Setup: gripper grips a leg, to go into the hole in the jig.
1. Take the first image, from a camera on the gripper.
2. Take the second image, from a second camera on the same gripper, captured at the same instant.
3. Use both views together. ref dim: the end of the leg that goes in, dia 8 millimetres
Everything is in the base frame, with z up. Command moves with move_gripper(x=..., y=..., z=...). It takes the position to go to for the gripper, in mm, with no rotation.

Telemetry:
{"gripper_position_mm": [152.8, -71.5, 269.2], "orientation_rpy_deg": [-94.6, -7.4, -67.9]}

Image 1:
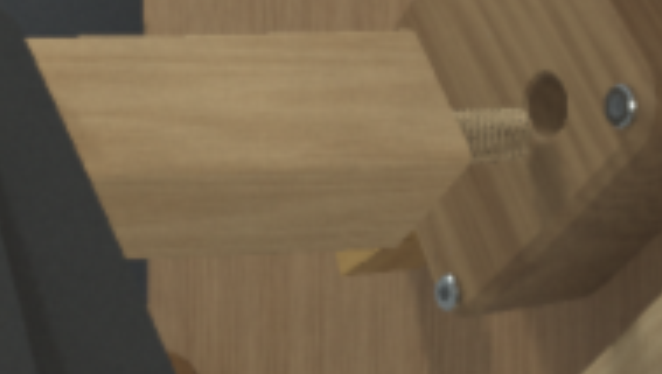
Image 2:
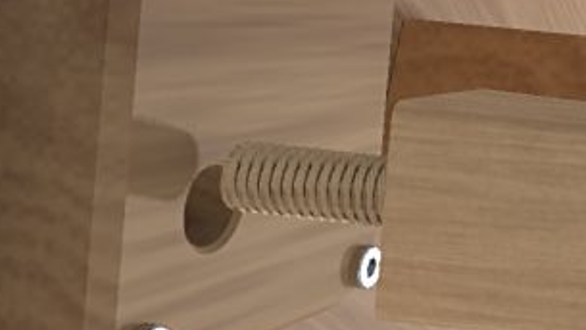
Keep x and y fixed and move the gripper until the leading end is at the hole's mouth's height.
move_gripper(x=152.8, y=-71.5, z=265.4)
